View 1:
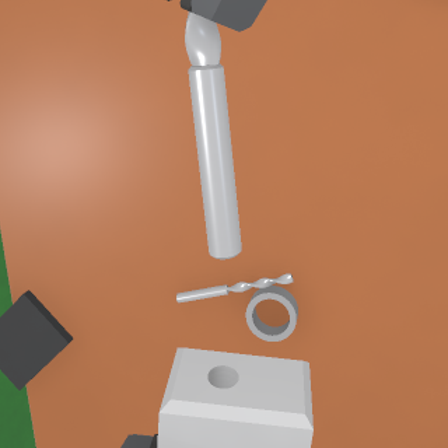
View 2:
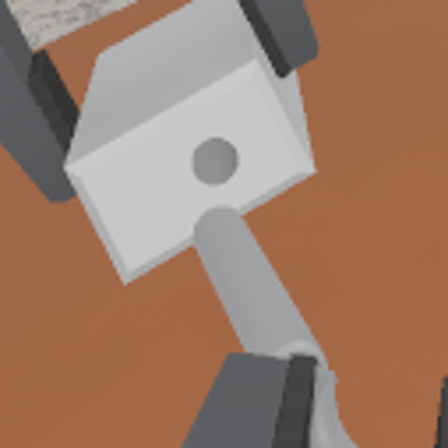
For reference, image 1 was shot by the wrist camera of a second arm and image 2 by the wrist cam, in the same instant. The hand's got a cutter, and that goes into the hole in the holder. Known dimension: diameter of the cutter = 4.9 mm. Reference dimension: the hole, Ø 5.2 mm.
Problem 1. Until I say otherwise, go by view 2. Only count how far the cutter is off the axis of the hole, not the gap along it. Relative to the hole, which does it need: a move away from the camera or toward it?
away

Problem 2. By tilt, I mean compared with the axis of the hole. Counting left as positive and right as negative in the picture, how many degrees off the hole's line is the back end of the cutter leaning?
-12°

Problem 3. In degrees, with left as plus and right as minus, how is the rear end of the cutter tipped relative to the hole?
-12°
